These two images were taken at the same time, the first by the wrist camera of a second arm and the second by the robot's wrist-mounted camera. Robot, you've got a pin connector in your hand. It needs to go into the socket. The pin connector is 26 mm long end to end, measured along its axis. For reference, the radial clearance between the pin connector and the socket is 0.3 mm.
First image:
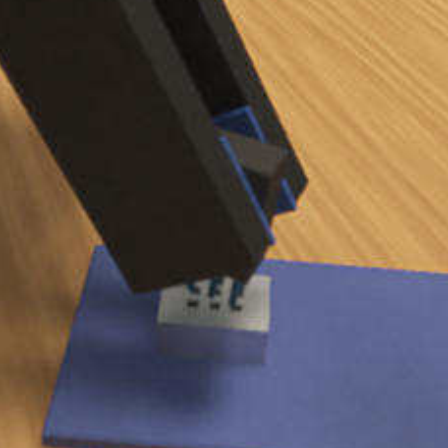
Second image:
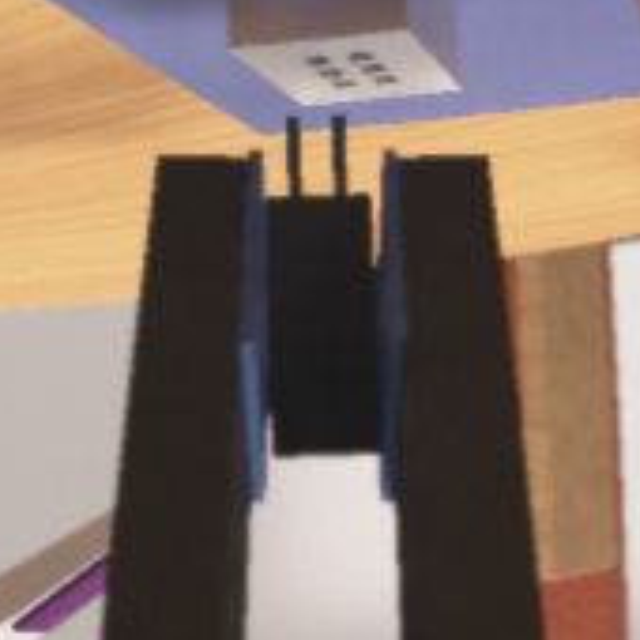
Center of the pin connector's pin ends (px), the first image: [215, 290]
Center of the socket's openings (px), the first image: [215, 298]
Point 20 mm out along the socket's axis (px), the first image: [222, 194]
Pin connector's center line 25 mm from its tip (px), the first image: [241, 154]
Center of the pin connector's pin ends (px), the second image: [315, 124]
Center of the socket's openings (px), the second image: [350, 71]
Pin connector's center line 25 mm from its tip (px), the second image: [326, 441]
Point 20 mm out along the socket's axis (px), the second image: [355, 323]
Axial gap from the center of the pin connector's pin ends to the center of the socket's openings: 4.1 mm
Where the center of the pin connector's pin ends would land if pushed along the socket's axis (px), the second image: [315, 74]
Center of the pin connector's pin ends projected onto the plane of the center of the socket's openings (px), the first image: [213, 310]
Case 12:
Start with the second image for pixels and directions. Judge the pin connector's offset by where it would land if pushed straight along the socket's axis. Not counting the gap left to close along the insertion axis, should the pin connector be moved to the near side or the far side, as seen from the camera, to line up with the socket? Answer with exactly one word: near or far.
near
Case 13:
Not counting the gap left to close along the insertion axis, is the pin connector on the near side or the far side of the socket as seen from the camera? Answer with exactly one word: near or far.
far
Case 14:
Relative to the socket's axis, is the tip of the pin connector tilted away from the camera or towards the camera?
Towards
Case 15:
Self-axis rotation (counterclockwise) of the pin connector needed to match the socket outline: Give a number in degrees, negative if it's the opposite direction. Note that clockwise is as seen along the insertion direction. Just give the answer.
+18.3
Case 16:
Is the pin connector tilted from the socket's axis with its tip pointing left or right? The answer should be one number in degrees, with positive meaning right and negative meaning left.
-1.3
